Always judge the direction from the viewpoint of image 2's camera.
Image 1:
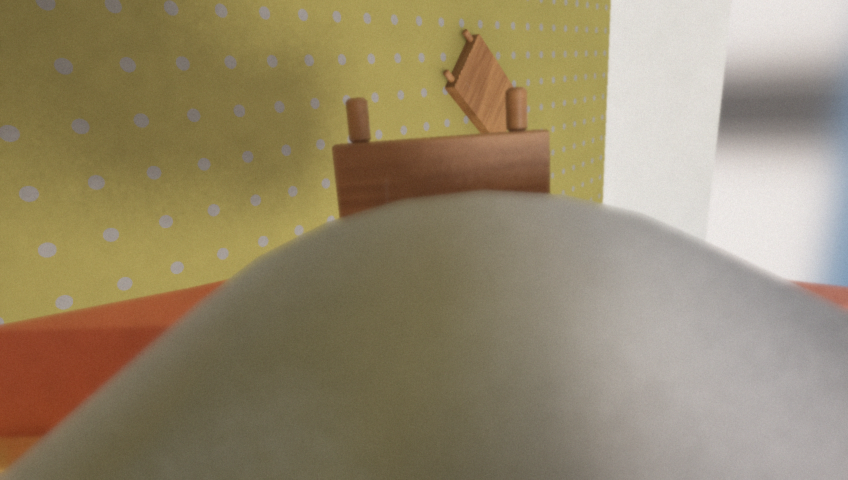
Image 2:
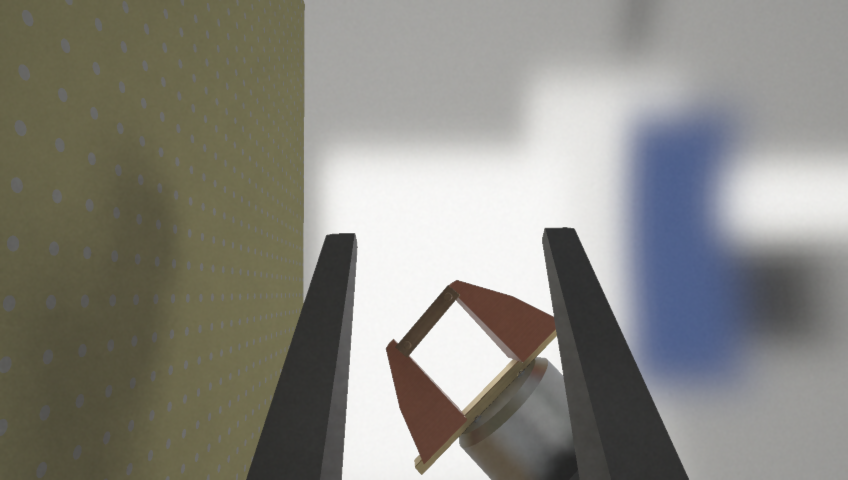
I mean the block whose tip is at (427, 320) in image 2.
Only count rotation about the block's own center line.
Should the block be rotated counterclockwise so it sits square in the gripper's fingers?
No
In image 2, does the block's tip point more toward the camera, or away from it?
Toward
